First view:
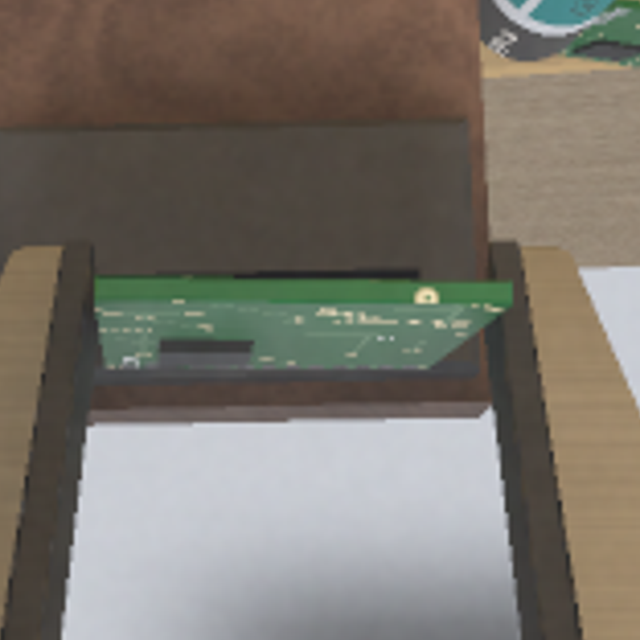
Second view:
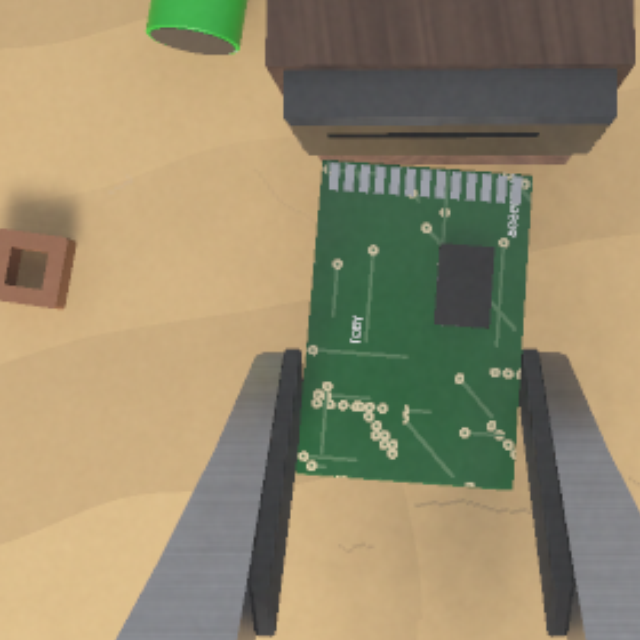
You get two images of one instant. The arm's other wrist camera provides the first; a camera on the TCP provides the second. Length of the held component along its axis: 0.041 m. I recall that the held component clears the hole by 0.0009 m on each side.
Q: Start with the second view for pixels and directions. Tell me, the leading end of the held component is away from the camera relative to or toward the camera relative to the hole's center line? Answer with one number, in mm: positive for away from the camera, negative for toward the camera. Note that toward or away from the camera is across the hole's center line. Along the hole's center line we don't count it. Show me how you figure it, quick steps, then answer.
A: Leading end at x=427, y=168, hole at x=432, y=135
Gap along the axis ≈ 5.8 mm
Pushed straight in, it lands at x=427, y=124
Its miss has a component of 10.6 px toward the camera
Scale that way ≈ 1.54 px/mm
Offset = 10.6 / 1.54 = 6.9 mm
Answer: -6.9
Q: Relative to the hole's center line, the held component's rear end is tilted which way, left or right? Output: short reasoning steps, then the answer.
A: Leading end at x=427, y=168
30 mm back along its center line: x=410, y=397
If it were straight, that would be at x=428, y=397
The difference has a component of 17.6 px left
At about 7.76 px/mm, that's 17.6 / 7.76 = 2.3 mm
Its rear end leans asin(2.3 / 30) = 4° that way, so its leading end points right
Answer: Left
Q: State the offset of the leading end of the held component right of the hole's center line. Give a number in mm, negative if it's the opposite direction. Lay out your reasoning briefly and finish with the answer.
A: Leading end at x=427, y=168, hole at x=432, y=135
Gap along the axis ≈ 5.8 mm
Pushed straight in, it lands at x=427, y=124
Its miss has a component of 5.2 px left
Scale that way ≈ 7.36 px/mm
Offset = 5.2 / 7.36 = 0.7 mm
Answer: -0.7
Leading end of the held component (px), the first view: x=266, y=359
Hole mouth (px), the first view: x=258, y=290
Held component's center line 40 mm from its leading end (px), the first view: x=304, y=292
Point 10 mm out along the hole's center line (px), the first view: x=256, y=273
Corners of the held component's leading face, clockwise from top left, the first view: x=105, y=349, x=425, y=351, x=425, y=370, x=105, y=367
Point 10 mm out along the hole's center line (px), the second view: x=433, y=206
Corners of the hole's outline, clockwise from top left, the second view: x=326, y=133, x=540, y=132, x=537, y=137, x=328, y=138
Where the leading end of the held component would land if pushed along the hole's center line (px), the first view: x=267, y=366
